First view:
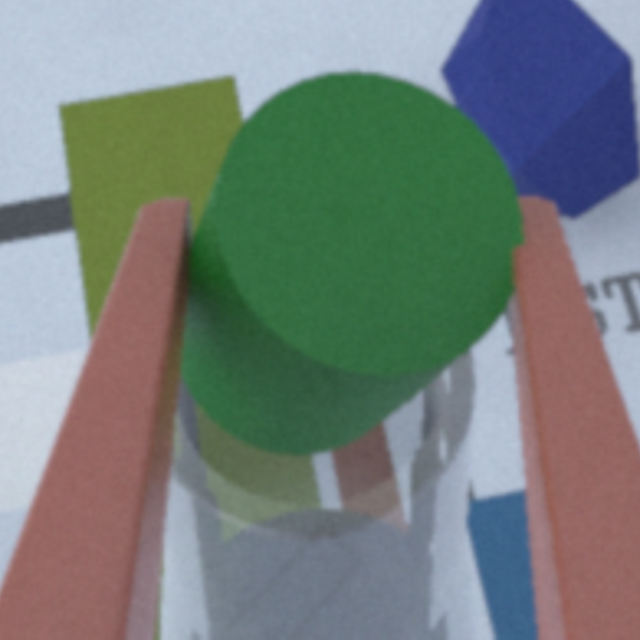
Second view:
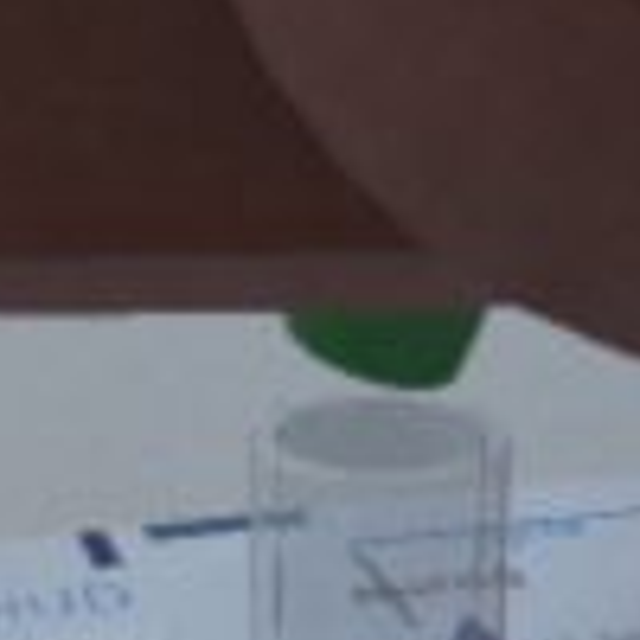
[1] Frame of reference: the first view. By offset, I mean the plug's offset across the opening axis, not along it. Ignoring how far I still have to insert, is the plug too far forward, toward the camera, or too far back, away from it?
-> It's too far forward.
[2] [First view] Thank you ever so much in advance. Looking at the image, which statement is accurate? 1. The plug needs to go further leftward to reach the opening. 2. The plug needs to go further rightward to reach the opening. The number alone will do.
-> 2
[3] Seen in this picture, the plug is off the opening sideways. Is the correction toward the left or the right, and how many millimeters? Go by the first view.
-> Toward the right, 1 mm
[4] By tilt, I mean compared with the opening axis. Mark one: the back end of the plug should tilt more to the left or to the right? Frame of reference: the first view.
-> left
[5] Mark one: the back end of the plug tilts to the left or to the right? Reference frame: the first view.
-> right
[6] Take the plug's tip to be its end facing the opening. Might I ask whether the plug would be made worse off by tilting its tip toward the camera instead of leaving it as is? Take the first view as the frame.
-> No
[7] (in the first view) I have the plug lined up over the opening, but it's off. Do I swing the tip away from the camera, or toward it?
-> Toward the camera.
